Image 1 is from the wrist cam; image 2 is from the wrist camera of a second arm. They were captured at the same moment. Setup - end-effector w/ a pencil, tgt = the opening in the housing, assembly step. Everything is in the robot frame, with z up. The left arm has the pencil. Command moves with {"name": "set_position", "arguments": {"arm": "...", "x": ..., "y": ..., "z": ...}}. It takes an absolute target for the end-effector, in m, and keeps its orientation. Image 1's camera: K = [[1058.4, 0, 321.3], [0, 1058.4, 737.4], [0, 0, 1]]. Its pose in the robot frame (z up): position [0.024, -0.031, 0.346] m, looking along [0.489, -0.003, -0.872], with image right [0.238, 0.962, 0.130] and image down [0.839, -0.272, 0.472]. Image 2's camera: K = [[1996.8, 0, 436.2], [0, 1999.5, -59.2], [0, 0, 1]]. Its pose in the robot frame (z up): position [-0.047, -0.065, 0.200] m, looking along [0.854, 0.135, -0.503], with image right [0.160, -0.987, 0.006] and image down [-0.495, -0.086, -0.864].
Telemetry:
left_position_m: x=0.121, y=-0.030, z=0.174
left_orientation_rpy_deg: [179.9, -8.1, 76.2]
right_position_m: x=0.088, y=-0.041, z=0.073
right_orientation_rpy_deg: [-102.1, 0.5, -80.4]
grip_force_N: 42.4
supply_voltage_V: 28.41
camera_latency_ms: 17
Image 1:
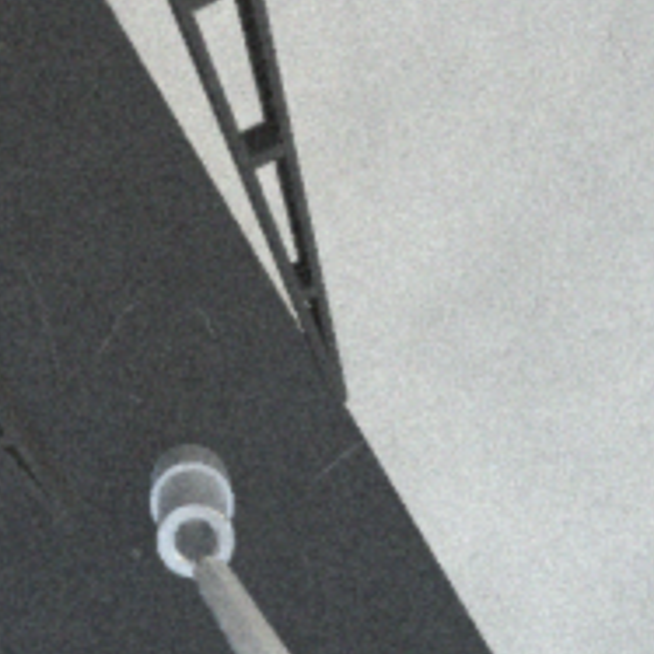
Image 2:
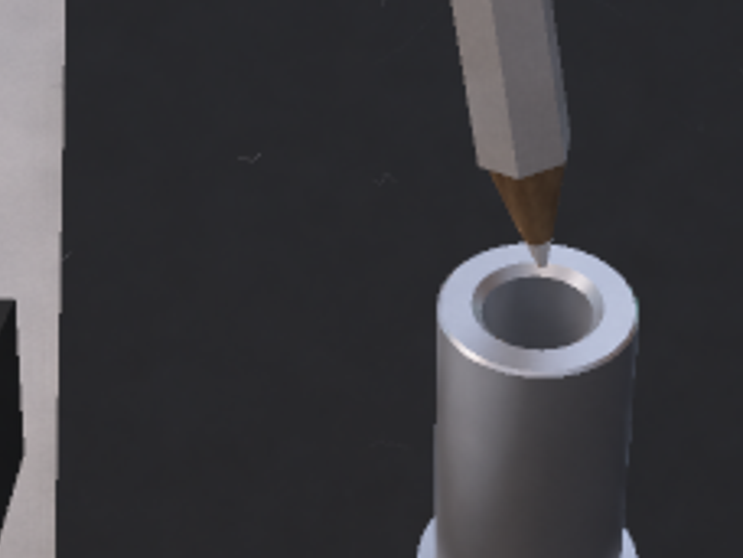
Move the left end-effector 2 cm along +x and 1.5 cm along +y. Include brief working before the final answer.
Now at x=0.121, y=-0.030, z=0.174
Move by x=0.020, y=0.015, z=0.000
x: 0.121 + 0.020 = 0.141
y: -0.030 + 0.015 = -0.015
z: 0.174 + 0.000 = 0.174
Answer: {"name": "set_position", "arguments": {"arm": "left", "x": 0.141, "y": -0.015, "z": 0.174}}
